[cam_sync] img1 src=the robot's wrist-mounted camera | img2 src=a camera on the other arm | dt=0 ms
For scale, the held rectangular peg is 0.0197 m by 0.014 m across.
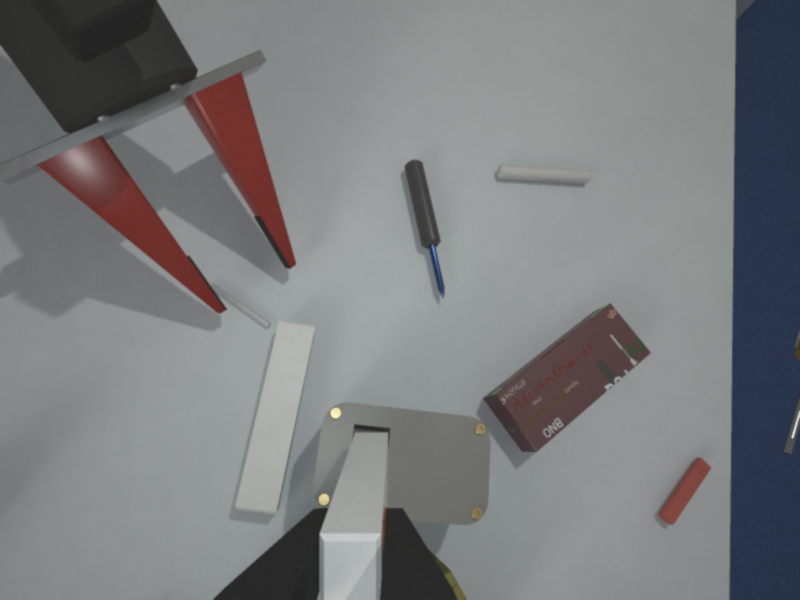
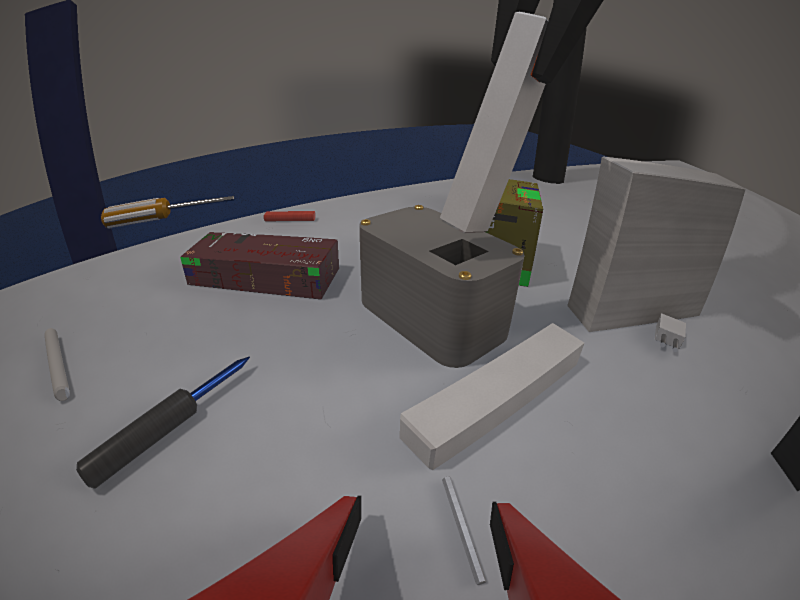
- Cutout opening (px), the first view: (369,451)
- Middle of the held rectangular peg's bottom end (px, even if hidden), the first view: (371,455)
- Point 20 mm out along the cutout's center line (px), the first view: (373,451)
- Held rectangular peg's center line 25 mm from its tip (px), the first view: (368,474)
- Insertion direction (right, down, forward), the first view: [-0.15, 0.30, 0.94]
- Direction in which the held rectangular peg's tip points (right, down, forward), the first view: [-0.01, 0.04, 1.00]
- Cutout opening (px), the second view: (459,251)
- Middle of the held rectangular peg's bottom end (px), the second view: (463,227)
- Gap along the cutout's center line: 11.4 mm
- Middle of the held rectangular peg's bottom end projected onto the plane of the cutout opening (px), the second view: (461,250)
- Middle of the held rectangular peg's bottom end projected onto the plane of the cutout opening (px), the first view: (369,455)
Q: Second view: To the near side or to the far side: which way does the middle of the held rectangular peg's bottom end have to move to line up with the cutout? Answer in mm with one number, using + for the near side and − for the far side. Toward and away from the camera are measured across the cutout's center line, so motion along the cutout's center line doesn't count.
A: 1.2
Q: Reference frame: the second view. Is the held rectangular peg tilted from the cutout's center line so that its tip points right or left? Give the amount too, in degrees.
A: 15 deg left
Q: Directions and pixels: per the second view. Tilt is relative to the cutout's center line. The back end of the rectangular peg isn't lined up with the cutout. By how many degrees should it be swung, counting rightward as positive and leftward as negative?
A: -15°
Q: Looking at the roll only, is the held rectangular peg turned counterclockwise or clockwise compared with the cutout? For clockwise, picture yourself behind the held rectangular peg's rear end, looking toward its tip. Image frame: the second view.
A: Counterclockwise
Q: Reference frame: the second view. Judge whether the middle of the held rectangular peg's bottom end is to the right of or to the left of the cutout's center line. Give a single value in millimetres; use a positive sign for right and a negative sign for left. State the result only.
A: 0.8
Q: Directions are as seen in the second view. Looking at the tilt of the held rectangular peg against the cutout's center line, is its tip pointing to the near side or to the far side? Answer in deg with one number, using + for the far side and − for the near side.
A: -8
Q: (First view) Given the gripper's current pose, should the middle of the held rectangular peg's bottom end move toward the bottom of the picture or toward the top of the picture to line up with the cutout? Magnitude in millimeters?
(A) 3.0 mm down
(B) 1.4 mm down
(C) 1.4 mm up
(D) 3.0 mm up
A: C
